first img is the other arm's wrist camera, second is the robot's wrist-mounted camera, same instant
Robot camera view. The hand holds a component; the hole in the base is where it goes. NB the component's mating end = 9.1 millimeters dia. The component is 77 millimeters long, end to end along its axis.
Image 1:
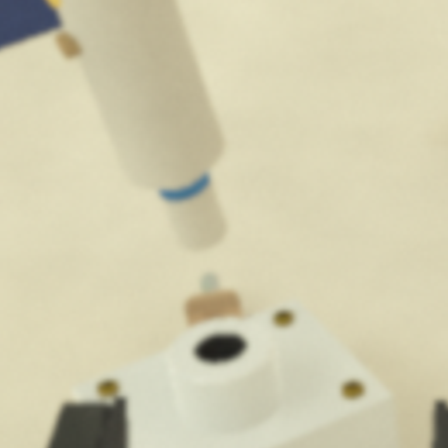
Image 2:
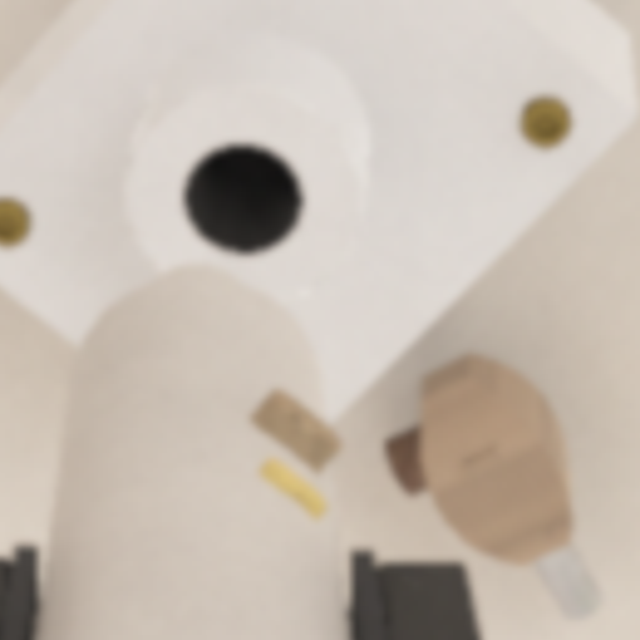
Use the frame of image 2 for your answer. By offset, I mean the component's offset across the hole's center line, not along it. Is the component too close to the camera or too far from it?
Too close
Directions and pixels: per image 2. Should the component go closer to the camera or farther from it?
Farther
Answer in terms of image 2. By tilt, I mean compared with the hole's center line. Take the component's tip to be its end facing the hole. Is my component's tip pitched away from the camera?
Yes.
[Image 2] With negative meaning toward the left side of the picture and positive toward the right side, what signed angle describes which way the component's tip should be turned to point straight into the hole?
+3°
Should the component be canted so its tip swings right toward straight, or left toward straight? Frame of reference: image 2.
Right
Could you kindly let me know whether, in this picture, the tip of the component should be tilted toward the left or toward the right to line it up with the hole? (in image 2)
The tip should be tilted toward the right.
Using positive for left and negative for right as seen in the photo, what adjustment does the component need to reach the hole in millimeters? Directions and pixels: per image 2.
-1.8 mm
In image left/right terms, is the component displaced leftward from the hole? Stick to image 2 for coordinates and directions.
Yes
